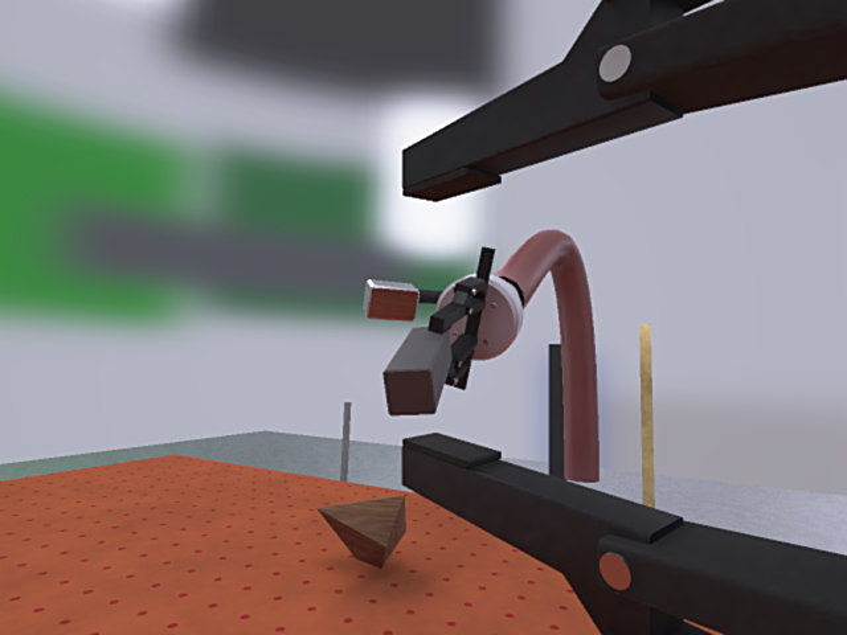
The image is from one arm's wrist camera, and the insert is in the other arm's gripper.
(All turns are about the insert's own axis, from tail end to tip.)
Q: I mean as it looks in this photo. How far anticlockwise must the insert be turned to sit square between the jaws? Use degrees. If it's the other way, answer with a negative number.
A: -16.3
